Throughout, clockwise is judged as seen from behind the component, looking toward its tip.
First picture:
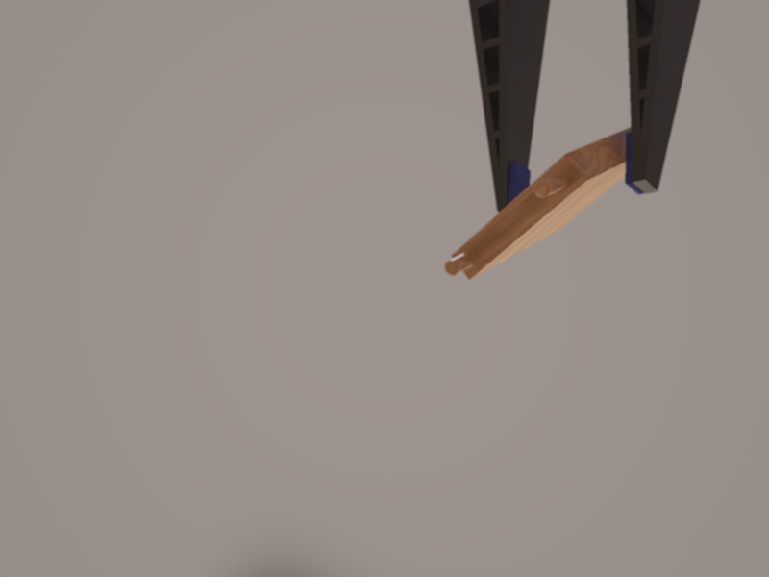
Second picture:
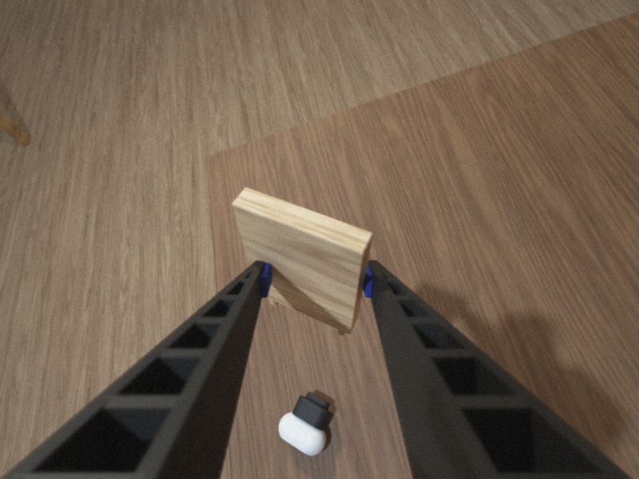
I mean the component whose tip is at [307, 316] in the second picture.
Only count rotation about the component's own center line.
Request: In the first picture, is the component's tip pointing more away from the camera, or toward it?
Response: toward

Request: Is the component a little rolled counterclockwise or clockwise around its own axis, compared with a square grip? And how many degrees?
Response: clockwise, 26°
